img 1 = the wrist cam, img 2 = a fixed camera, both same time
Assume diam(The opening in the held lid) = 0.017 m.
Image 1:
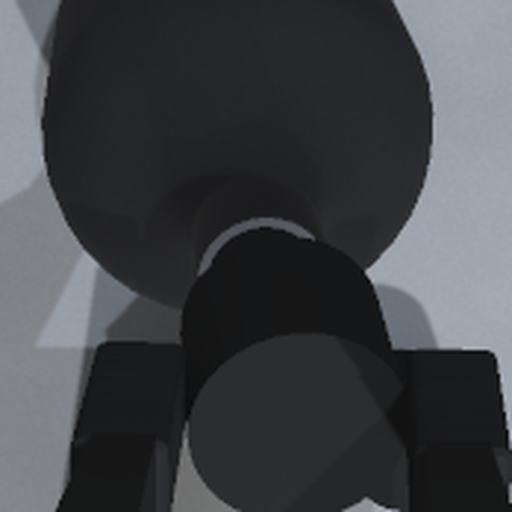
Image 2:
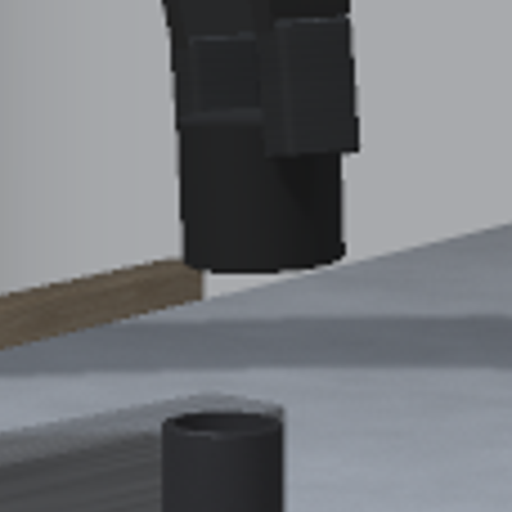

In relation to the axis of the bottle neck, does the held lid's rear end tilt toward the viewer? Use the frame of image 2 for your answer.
Yes

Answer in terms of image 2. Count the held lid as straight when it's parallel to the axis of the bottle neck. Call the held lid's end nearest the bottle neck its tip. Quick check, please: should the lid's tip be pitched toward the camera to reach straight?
Yes

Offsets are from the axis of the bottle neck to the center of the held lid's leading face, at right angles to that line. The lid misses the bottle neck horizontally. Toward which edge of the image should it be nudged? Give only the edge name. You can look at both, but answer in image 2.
left

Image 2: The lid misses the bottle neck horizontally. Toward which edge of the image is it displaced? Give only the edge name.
right

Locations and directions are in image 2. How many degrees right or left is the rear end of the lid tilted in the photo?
3° left.

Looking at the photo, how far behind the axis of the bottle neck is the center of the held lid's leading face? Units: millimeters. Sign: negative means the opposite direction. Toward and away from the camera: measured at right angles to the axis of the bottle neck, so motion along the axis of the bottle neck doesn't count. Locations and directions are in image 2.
1.9

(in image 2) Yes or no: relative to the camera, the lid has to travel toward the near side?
Yes
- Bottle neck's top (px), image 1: (263, 278)
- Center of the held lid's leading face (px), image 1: (280, 323)
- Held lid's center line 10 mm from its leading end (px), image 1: (290, 378)
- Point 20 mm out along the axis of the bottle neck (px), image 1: (278, 365)
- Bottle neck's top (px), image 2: (223, 422)
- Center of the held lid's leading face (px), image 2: (263, 260)
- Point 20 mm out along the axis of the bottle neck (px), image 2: (224, 267)
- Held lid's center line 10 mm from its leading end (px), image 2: (260, 182)
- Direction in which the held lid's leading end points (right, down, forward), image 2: [0.05, 0.97, 0.22]
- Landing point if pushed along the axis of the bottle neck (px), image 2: (262, 420)
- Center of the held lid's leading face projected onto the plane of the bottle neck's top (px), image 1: (265, 236)

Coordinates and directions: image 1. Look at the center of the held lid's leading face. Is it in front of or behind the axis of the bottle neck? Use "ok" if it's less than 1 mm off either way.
In front
